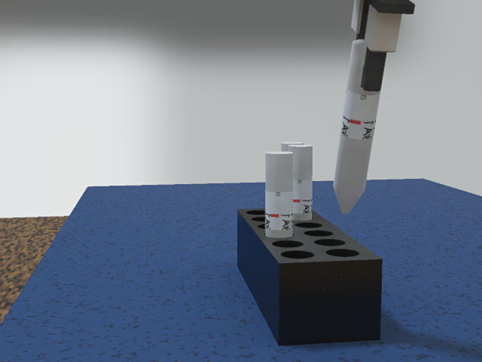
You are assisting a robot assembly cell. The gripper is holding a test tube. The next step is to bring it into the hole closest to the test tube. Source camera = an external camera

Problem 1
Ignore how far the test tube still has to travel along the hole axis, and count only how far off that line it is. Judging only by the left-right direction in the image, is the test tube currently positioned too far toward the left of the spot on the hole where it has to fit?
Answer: No
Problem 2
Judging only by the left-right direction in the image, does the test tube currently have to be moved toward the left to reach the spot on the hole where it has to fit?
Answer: Yes
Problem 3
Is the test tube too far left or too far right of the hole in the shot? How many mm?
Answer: Right, 1 mm
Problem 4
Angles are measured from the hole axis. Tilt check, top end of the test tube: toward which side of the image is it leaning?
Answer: Right
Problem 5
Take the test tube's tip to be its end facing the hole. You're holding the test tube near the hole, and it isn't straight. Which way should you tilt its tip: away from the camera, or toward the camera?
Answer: toward
